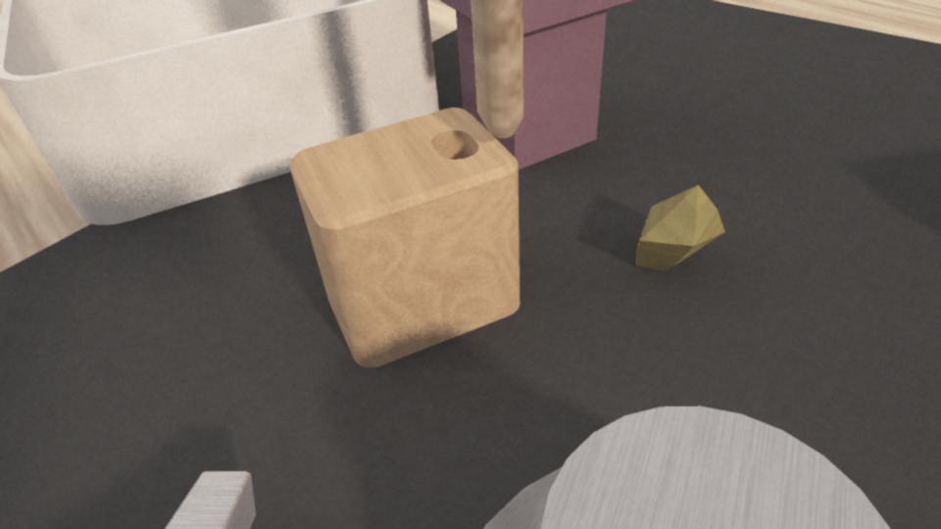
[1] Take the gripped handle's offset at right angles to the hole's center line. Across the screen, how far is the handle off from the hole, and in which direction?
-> 10.0 mm to the right
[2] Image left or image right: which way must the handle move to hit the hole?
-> Image left
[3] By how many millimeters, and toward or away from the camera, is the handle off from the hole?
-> 2.4 mm toward the camera.
